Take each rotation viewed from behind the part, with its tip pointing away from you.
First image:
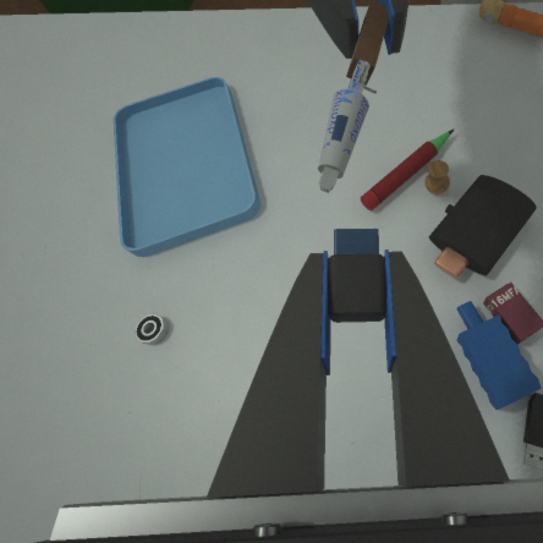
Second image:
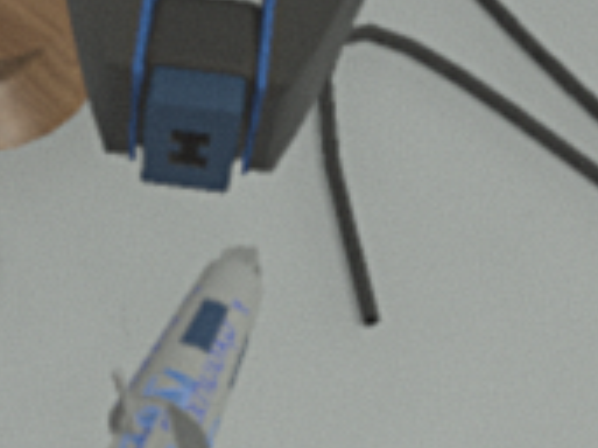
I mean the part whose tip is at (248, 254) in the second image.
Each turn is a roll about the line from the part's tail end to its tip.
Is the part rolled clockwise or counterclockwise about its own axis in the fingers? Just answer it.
counterclockwise
